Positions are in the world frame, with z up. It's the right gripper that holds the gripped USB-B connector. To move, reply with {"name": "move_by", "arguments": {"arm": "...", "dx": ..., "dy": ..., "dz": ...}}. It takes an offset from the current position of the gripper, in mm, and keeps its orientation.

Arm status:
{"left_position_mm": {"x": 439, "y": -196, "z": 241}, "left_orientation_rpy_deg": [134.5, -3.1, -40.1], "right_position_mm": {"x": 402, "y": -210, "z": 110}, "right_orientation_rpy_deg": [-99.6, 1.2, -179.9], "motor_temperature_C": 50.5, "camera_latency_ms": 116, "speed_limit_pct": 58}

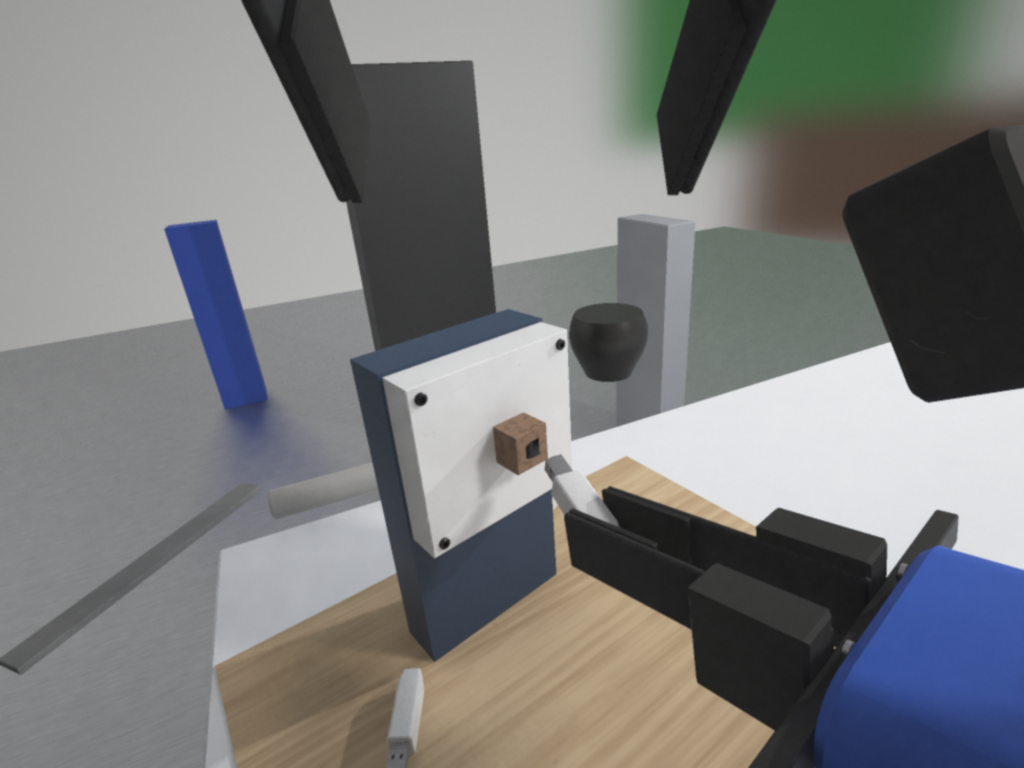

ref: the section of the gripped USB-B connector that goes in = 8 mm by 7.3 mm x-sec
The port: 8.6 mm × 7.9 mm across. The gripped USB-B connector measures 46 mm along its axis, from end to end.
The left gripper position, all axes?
{"x": 439, "y": -196, "z": 241}
